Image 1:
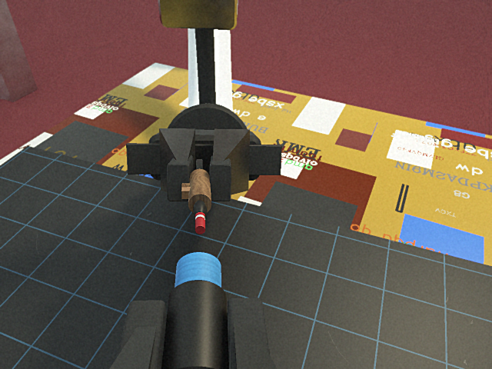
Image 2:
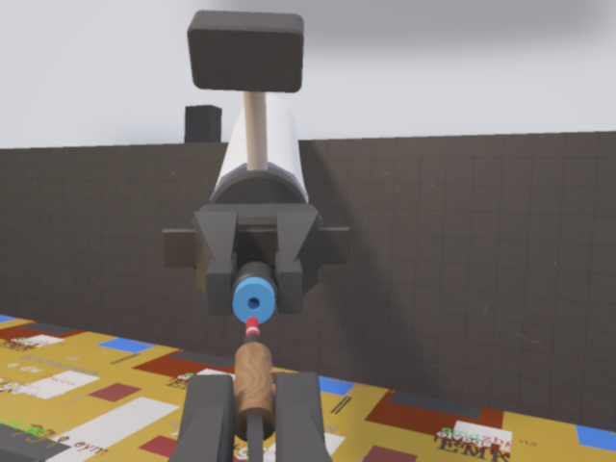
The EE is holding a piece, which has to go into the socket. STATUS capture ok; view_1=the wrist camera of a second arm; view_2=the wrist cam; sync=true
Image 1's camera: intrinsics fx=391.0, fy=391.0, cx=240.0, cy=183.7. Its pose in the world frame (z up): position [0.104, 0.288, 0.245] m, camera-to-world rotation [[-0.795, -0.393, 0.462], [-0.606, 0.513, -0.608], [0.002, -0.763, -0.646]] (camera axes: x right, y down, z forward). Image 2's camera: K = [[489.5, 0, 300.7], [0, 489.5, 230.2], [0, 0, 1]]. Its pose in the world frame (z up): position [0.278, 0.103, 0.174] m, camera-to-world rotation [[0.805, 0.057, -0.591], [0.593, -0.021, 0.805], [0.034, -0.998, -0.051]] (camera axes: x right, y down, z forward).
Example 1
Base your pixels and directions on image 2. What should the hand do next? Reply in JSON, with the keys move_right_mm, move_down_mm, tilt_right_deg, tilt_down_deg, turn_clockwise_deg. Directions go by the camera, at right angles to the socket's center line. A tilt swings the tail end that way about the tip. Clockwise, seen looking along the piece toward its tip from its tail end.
{"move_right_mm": 0.0, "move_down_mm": -1.0, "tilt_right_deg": -2, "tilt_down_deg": -13, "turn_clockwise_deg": 0}
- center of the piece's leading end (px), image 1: (200, 230)
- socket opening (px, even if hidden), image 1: (198, 267)
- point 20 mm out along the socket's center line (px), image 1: (200, 225)
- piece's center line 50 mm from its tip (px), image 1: (199, 175)
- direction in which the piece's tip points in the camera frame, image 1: [0.10, 0.42, -0.90]
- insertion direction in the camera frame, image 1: [0.06, 0.61, -0.79]
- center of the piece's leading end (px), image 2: (252, 321)
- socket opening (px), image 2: (253, 303)
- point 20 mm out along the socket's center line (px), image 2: (252, 319)
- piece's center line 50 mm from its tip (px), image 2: (255, 434)
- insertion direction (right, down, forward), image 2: [-0.07, -0.10, 0.99]
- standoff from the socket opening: 18.8 mm
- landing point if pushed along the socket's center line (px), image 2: (253, 306)
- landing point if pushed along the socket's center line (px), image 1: (199, 269)
